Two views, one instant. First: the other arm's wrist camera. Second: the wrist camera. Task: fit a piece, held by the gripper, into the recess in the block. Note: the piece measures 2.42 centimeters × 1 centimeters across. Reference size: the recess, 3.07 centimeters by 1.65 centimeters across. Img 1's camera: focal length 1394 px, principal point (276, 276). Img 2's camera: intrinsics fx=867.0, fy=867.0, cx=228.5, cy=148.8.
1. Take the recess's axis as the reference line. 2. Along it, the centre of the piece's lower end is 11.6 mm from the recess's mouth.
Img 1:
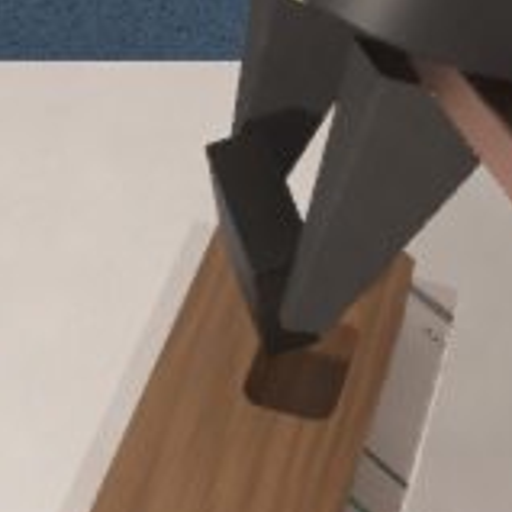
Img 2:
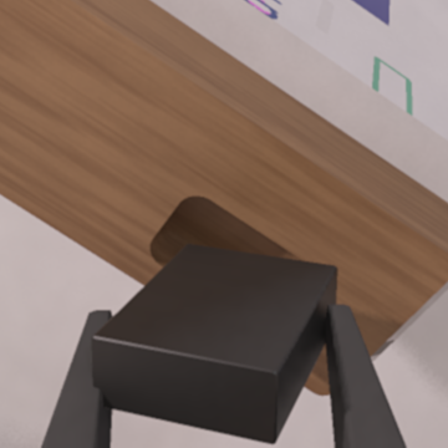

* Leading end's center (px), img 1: (271, 290)
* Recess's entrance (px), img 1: (307, 345)
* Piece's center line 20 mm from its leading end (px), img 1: (263, 233)
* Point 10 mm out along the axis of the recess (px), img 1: (311, 309)
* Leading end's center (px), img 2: (259, 283)
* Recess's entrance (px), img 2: (241, 270)
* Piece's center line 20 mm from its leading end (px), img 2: (213, 346)
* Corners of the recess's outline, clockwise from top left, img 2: (191, 187), (345, 287), (288, 347), (141, 253)
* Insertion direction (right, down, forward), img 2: [0.17, -0.45, 0.88]
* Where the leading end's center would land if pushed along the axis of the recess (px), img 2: (269, 242)
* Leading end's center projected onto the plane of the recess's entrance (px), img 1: (267, 332)
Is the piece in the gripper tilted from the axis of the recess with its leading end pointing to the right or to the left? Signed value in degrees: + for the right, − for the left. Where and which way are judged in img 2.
12
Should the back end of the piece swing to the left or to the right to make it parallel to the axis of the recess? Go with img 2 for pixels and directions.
Right
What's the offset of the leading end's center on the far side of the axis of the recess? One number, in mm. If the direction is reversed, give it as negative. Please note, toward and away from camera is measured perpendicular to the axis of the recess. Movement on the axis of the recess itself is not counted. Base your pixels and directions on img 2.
-7
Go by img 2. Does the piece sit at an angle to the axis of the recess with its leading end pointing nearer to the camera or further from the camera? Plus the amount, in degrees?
8° further
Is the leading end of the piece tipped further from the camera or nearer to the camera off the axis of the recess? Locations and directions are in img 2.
Further
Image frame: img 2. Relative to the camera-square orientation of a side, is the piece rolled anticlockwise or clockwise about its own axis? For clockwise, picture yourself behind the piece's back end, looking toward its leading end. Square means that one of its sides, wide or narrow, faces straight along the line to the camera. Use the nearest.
Anticlockwise
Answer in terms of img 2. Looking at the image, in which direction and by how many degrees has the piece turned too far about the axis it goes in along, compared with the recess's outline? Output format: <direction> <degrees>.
counterclockwise 35
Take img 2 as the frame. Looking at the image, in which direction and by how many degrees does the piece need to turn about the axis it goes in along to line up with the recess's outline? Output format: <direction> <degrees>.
clockwise 35
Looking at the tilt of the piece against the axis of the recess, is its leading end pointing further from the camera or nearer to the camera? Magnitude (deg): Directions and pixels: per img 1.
13° further
